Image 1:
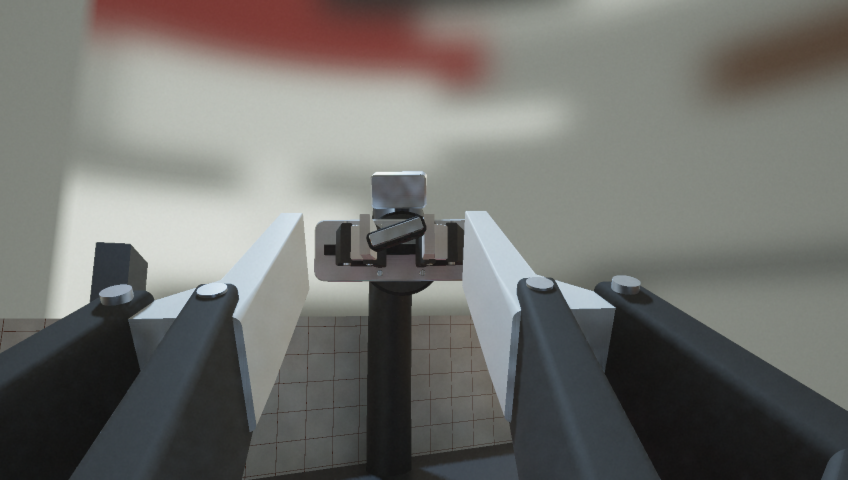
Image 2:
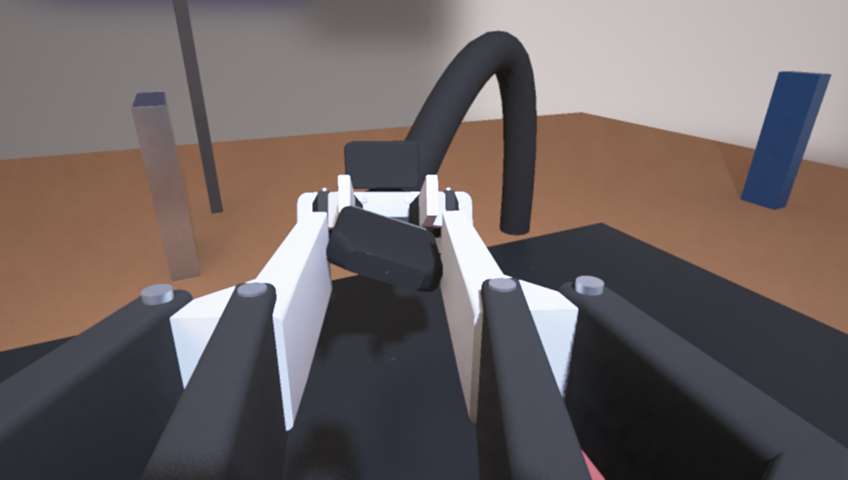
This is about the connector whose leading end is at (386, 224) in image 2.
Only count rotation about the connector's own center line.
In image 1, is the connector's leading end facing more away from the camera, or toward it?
toward
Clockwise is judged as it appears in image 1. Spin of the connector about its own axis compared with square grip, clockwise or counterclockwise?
counterclockwise
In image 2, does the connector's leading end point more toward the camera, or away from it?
away
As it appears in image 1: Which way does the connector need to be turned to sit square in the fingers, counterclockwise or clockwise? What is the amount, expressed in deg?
clockwise, 19°
